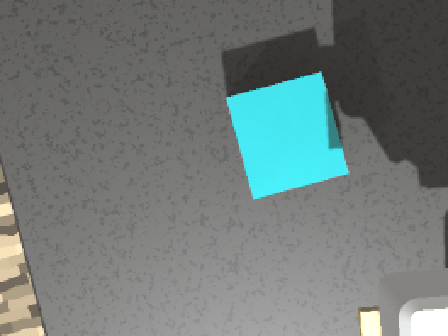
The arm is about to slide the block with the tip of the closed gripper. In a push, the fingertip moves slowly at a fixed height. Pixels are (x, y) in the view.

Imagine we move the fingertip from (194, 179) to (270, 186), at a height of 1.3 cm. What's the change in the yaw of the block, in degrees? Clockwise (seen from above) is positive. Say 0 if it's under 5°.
-37
